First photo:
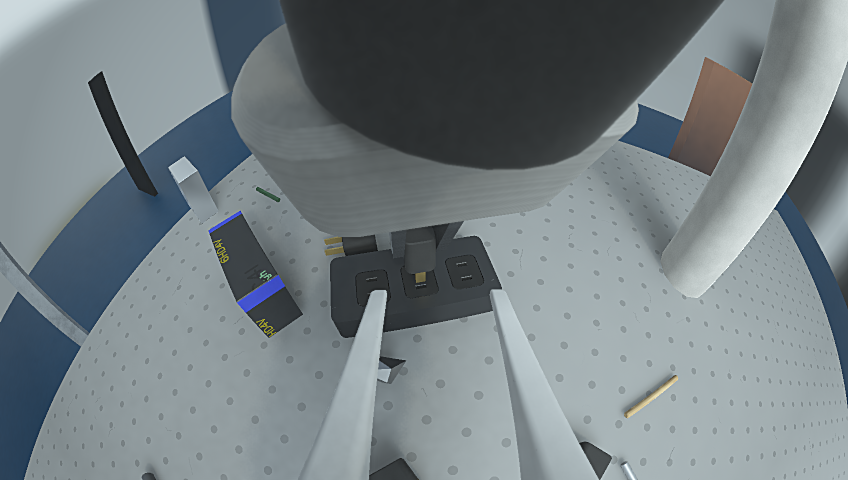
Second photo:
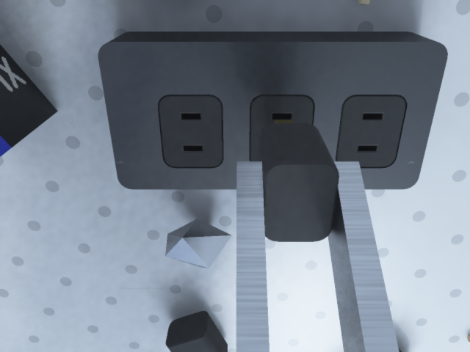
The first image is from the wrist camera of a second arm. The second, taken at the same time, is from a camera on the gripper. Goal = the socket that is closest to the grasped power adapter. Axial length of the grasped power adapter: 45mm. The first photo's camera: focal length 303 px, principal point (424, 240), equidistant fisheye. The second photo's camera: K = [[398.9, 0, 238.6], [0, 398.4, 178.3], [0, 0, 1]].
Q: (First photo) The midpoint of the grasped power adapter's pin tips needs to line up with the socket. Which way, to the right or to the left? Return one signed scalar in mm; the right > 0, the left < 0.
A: 0
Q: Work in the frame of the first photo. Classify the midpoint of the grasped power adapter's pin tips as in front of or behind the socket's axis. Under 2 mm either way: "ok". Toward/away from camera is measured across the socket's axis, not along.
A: ok
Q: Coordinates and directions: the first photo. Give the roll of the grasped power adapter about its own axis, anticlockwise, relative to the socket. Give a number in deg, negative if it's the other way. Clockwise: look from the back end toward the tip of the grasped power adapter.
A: 0
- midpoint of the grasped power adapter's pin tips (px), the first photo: (418, 274)
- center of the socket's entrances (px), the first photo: (419, 279)
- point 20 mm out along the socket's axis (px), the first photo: (418, 261)
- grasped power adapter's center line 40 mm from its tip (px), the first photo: (417, 233)
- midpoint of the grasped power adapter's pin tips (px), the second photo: (282, 138)
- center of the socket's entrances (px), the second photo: (281, 133)
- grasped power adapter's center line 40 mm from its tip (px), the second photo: (296, 194)
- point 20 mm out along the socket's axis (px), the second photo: (286, 155)
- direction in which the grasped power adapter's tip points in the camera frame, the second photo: [0.00, -0.47, 0.88]
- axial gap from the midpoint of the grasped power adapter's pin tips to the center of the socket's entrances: 6 mm
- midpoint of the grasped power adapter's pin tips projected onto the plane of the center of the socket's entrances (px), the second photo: (281, 132)
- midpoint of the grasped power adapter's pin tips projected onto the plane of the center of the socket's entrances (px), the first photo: (419, 279)
